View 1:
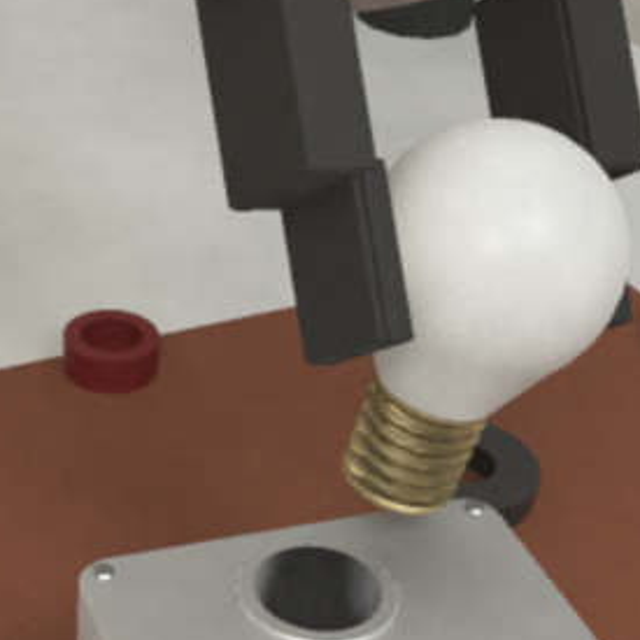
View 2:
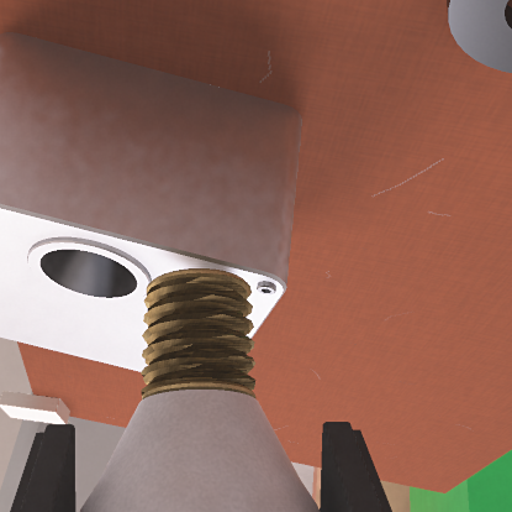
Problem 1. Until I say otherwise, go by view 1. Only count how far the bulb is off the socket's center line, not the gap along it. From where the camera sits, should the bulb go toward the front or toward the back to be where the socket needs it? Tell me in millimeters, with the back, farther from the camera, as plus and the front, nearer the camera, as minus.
-32.6 mm
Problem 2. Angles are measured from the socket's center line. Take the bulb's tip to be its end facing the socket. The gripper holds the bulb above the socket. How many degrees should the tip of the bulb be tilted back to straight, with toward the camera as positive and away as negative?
-3°
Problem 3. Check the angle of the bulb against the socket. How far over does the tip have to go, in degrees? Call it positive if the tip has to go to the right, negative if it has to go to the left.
+11°
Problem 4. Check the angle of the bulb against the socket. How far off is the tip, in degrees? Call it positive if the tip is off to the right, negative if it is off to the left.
-11°
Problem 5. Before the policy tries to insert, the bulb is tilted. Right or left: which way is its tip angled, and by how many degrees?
Left, 11 degrees
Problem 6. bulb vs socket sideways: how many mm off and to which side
12.4 mm, right
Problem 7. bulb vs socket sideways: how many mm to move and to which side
12.4 mm, left
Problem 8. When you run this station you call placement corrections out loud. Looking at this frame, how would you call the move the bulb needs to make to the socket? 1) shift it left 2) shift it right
1
